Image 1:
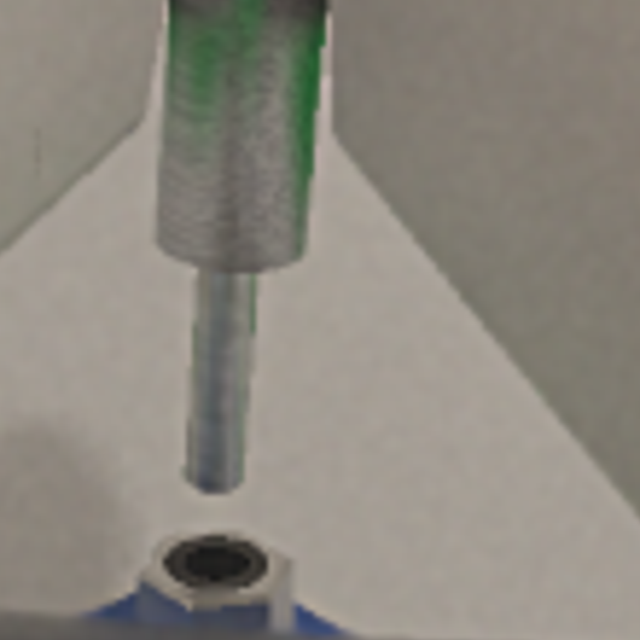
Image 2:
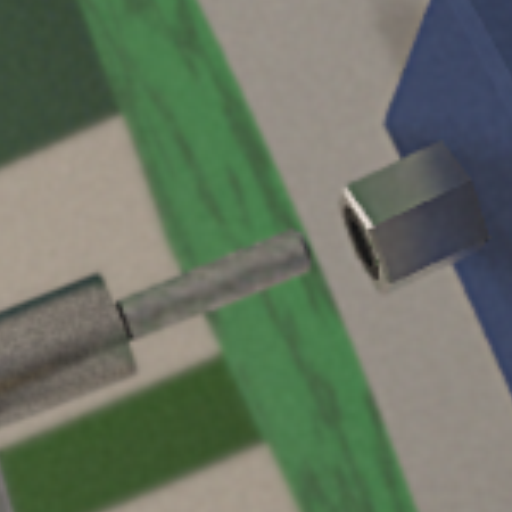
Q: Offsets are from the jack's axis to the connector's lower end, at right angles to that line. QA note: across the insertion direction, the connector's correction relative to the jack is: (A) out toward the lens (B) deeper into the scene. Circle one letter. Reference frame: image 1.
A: A
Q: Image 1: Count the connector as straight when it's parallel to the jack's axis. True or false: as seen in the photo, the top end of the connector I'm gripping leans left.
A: False
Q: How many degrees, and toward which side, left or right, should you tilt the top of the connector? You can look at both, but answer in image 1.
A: 3 degrees, left
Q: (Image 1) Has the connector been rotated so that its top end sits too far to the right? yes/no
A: yes
